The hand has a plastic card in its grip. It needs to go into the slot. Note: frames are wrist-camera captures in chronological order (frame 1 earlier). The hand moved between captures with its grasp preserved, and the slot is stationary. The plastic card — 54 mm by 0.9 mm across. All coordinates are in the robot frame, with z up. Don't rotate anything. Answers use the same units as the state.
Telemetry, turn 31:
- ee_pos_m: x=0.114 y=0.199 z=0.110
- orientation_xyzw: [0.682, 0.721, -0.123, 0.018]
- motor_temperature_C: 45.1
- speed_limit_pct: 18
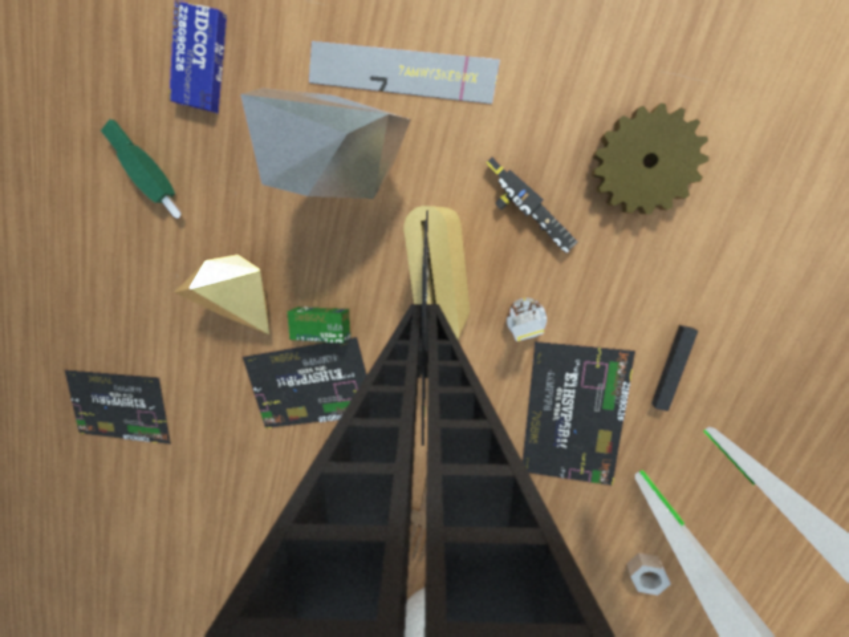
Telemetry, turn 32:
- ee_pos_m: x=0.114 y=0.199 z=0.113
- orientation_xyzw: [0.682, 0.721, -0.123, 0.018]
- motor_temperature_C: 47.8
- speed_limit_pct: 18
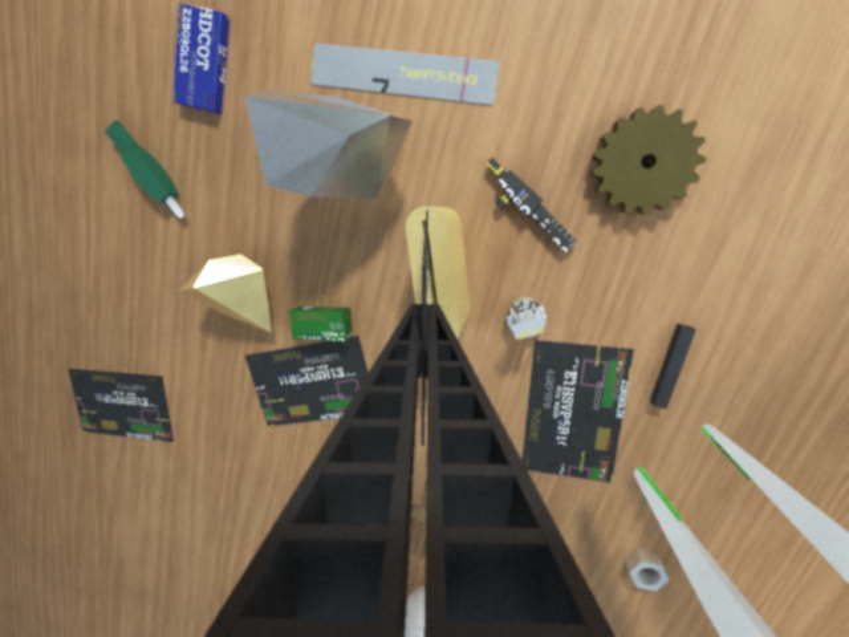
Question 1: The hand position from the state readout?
x=0.114 y=0.199 z=0.113

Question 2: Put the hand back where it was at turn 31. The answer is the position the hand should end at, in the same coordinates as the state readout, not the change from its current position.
x=0.114 y=0.199 z=0.110
